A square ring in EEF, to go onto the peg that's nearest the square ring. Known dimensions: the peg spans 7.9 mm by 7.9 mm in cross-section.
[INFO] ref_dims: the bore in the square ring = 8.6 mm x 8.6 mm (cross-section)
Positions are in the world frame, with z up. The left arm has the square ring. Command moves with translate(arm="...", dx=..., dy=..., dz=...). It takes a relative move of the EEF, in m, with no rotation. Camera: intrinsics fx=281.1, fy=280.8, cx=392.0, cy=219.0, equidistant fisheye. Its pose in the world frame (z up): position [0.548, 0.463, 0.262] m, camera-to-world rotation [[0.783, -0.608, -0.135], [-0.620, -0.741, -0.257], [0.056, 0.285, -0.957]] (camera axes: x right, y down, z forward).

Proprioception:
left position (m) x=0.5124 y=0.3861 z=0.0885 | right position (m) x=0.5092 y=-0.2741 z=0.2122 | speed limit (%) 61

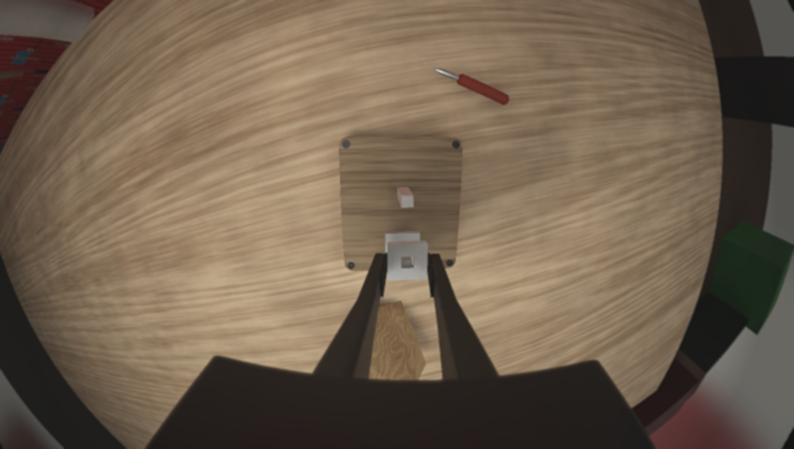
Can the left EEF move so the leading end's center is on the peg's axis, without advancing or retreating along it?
translate(arm="left", dx=-0.0031, dy=-0.0035, dz=0.0000)

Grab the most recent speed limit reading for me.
61%
